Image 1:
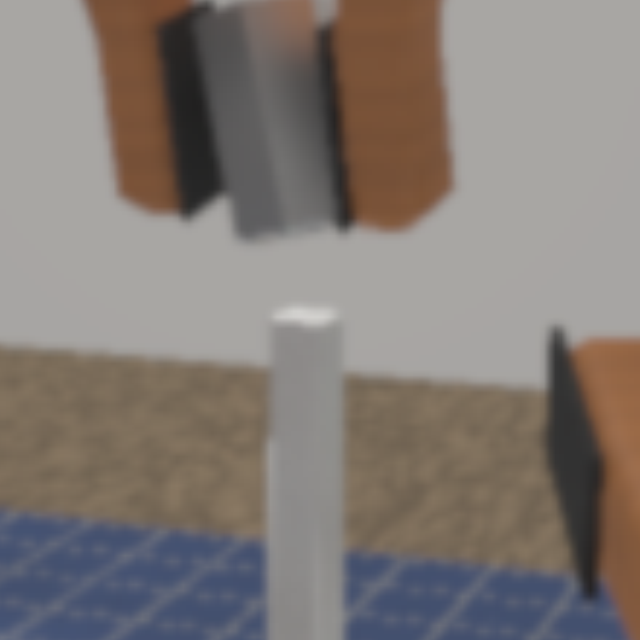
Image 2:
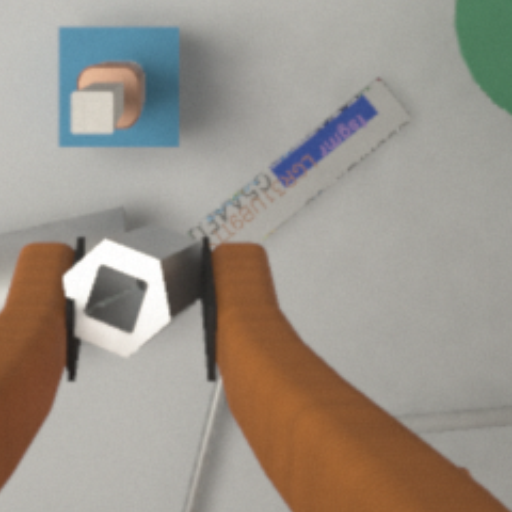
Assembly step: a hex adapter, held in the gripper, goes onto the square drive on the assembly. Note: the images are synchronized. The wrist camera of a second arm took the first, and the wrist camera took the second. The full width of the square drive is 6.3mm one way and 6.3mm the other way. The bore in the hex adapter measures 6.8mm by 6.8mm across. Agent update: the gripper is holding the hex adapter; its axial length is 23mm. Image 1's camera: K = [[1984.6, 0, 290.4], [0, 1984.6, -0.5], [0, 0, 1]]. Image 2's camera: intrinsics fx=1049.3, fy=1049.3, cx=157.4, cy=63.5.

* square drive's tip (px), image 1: (307, 315)
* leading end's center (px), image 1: (306, 231)
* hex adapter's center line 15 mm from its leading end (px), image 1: (276, 80)
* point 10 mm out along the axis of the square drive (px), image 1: (307, 224)
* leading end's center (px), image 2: (163, 272)
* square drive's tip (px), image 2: (92, 112)
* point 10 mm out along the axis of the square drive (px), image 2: (87, 116)
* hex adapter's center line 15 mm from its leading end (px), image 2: (133, 289)
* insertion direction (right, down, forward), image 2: [0.00, -0.01, 1.00]
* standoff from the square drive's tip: 12.7 mm
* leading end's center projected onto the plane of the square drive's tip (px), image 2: (163, 255)
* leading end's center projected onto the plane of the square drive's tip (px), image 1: (306, 361)
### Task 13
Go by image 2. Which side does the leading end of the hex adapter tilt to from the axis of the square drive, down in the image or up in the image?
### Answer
down
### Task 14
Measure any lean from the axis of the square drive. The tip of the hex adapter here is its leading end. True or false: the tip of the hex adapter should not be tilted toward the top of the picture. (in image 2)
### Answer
False
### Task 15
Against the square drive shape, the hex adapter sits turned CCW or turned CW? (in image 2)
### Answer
CW
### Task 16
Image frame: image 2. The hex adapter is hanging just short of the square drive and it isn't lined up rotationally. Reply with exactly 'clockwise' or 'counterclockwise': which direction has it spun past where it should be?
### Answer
clockwise
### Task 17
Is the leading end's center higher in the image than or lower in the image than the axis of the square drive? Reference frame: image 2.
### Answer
lower
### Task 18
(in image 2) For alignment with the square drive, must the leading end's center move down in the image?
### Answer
no
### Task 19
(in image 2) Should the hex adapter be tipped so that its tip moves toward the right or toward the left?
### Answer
Its tip should move toward the left.
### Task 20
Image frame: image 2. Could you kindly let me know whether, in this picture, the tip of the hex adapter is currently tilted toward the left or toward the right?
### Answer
The tip is tilted toward the right.
